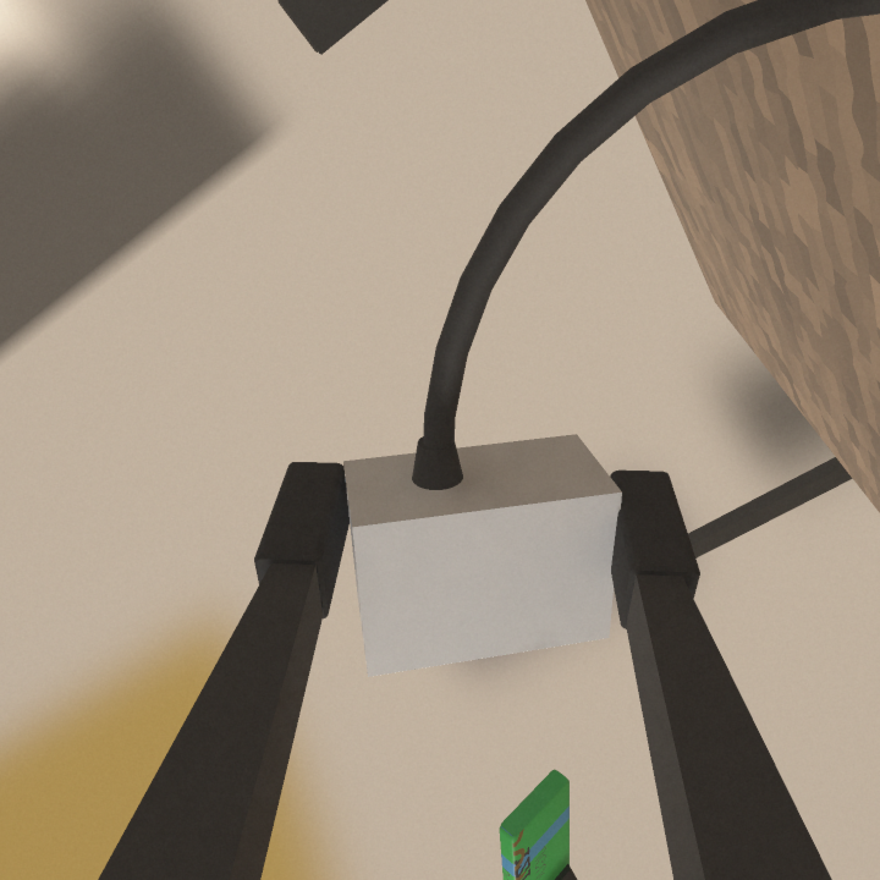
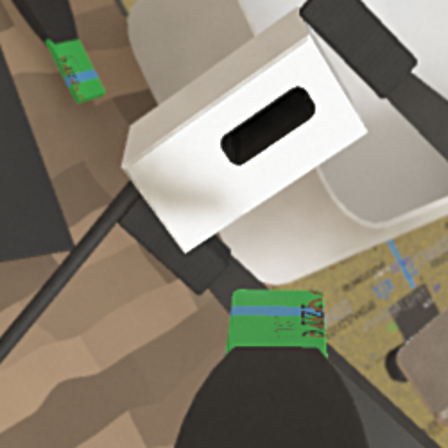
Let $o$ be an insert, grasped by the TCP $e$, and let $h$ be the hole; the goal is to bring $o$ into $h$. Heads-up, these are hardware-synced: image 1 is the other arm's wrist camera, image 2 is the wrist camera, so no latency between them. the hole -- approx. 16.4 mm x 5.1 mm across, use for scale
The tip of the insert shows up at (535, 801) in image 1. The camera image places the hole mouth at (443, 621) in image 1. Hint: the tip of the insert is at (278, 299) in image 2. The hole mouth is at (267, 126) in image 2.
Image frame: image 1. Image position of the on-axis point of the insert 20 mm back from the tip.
(537, 872)
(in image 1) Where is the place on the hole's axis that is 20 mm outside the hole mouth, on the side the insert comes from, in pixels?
(447, 707)
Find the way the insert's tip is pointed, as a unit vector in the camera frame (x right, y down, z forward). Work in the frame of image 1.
[-0.08, -0.87, -0.49]
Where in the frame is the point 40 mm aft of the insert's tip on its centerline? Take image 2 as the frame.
(273, 418)
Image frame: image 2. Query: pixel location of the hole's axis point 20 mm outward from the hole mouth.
(273, 160)
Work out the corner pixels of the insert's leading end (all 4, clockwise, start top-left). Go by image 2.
(235, 289), (321, 290), (320, 308), (235, 307)
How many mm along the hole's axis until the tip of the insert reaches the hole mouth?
25.0 mm
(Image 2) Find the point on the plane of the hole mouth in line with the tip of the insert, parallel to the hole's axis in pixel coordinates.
(270, 245)
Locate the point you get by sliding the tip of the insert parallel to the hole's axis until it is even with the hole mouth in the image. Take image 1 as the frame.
(538, 689)
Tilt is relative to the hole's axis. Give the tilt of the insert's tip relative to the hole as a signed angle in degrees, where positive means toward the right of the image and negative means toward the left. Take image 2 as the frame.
+3.9°
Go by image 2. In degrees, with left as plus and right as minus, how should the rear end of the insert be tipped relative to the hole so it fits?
-3.9°
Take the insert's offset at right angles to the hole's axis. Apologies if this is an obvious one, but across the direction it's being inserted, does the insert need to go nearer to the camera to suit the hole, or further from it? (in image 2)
nearer
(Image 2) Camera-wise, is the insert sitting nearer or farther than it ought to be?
farther
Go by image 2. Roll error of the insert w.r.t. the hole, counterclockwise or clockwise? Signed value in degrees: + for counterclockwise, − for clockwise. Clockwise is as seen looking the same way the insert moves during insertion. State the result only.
-33.4
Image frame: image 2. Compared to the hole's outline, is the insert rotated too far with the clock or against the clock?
with
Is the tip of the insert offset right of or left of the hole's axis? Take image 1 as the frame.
right
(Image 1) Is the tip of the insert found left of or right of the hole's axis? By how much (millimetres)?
right, 15.0 mm
